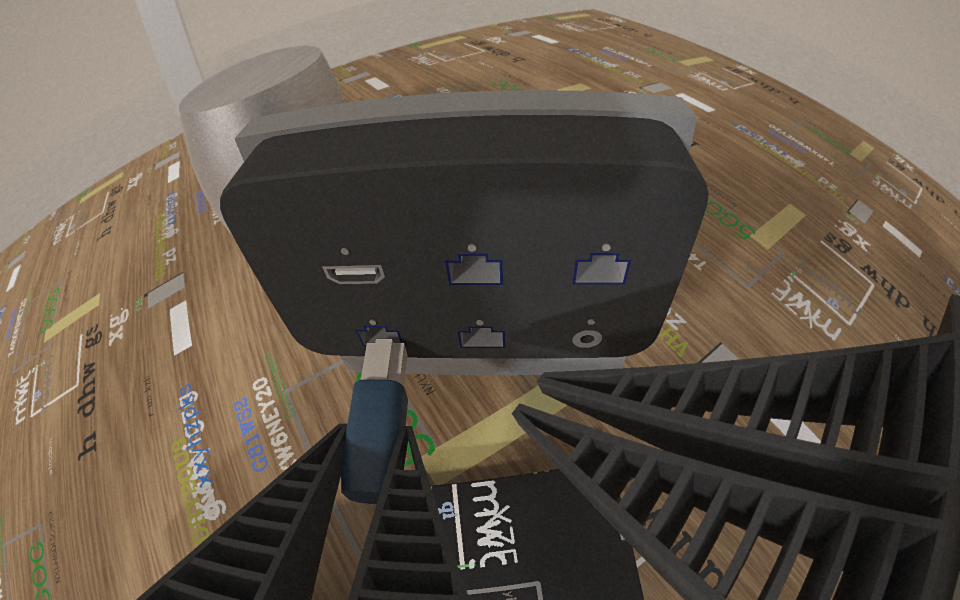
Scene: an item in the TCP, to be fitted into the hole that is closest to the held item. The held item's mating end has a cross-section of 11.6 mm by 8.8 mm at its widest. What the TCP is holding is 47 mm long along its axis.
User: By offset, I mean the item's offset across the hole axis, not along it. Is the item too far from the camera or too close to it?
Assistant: Too far from the camera, by 1 mm.
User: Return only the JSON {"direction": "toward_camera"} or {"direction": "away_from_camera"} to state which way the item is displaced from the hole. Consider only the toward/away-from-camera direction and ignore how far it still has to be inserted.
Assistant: {"direction": "away_from_camera"}
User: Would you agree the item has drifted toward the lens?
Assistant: No
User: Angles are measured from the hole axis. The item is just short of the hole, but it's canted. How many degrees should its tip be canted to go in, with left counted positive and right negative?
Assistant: -2.6°
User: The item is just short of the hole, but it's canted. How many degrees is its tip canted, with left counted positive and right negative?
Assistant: +2.6°
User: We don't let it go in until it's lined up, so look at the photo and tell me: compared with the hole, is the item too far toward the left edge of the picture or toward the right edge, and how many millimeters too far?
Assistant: Toward the right edge, 3 mm
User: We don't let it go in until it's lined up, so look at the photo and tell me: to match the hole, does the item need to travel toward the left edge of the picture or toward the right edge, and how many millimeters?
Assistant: Toward the left edge, 3 mm
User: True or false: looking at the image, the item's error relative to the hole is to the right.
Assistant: True
